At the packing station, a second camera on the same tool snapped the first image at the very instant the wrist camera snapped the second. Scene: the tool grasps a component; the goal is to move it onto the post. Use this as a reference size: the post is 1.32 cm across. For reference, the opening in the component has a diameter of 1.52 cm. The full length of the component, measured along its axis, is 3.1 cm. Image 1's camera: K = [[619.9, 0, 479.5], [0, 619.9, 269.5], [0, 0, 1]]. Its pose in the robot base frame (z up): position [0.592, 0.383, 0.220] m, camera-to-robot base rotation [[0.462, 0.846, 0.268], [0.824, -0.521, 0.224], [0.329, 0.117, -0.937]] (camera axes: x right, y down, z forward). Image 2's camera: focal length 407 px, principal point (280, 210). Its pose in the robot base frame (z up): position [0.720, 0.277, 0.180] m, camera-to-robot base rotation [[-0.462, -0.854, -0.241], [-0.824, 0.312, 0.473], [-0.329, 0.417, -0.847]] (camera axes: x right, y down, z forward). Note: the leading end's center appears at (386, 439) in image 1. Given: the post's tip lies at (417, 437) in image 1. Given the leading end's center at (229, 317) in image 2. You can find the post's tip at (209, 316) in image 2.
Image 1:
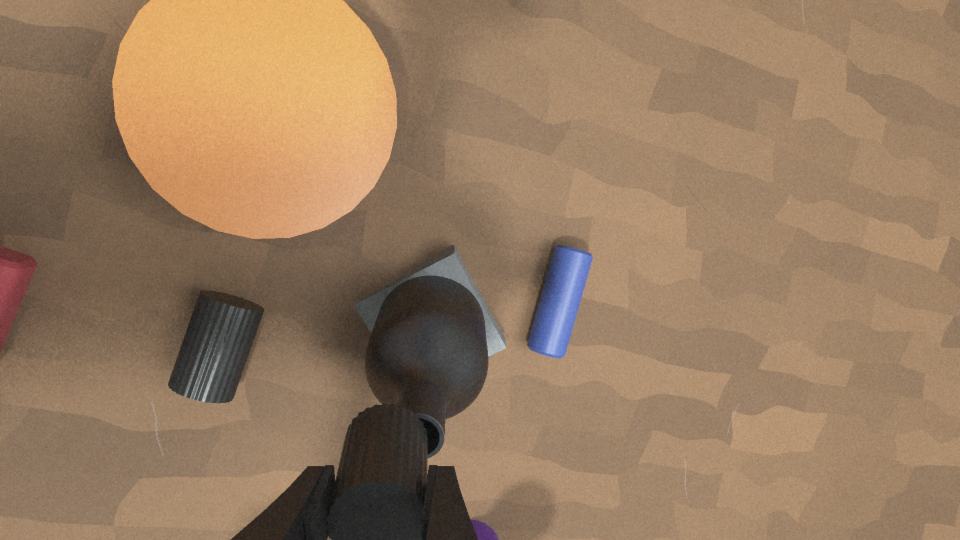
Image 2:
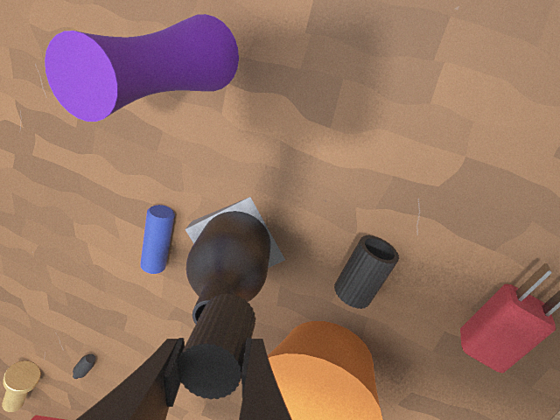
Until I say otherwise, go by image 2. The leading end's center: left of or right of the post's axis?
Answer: Right
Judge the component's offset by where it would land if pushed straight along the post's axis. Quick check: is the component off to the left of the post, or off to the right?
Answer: It's off to the right.
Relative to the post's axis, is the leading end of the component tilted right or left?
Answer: Right
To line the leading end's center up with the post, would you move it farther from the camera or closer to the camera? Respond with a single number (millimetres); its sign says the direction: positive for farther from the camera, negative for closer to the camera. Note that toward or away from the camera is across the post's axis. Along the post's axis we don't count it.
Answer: 2
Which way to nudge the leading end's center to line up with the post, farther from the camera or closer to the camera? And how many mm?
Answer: Farther, 2 mm
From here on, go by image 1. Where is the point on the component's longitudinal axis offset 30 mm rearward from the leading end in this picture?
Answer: (377, 521)
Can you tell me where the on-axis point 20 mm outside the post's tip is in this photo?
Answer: (411, 487)
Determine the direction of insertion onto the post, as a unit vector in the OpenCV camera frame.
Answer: [-0.03, -0.29, 0.96]
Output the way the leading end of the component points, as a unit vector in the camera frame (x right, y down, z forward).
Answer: [-0.08, -0.29, 0.95]
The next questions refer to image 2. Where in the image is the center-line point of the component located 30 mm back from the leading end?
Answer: (209, 370)
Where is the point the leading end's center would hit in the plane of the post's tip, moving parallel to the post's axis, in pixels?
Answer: (229, 316)
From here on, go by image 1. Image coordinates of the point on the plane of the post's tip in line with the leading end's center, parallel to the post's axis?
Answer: (387, 438)
